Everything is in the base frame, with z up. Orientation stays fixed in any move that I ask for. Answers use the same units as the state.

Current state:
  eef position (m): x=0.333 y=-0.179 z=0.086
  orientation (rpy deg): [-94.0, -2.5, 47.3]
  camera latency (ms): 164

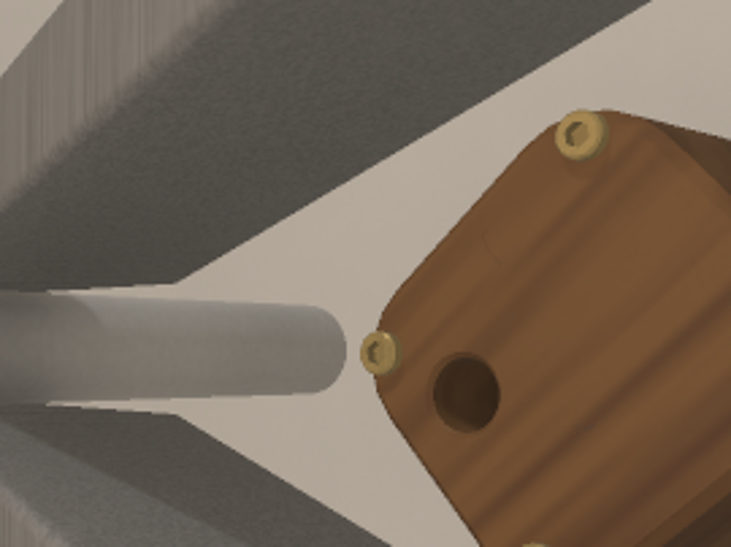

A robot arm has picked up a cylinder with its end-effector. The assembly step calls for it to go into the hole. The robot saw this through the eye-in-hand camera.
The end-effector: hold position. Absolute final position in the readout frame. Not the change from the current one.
x=0.333 y=-0.179 z=0.086

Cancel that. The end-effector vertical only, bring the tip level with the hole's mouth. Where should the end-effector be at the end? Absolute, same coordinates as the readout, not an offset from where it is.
x=0.333 y=-0.179 z=0.050
